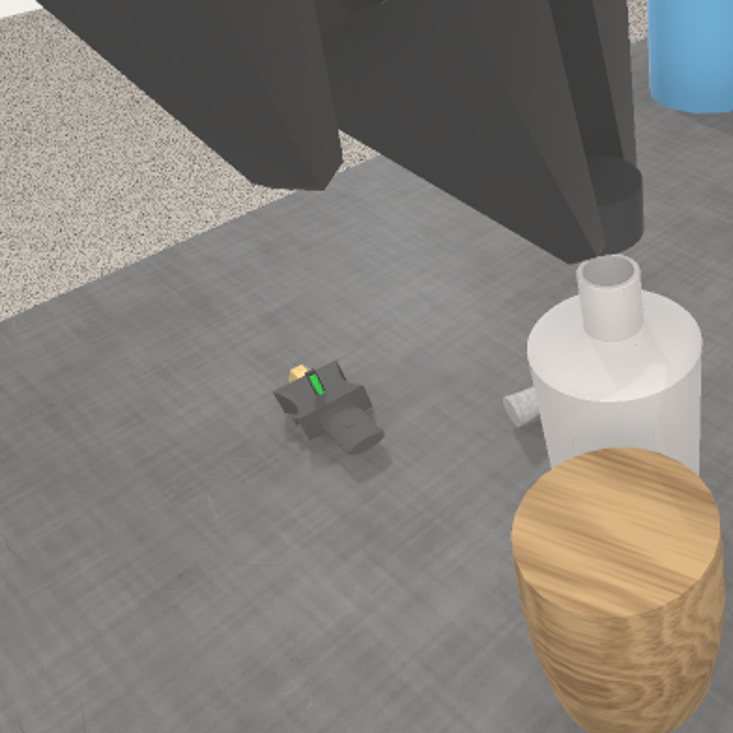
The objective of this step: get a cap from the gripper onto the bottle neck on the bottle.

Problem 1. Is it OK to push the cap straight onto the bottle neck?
Not yet. Swing the cap's top 4° to the far side, pivoting on its bottom. Move the cap 0.9 mm right and 1.9 mm to the near side. Then guide it straight on.

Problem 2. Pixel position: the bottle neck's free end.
x=608, y=270

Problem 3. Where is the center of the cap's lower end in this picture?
x=600, y=229

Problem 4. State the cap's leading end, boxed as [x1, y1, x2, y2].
[556, 204, 643, 256]

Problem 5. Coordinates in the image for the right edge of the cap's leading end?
x=643, y=227

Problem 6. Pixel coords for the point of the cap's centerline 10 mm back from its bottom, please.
x=596, y=188

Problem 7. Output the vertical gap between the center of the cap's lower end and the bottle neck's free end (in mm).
9.3 mm

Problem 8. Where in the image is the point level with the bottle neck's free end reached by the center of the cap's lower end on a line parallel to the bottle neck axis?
x=603, y=266

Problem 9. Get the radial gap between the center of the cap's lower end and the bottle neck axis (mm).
2.1 mm
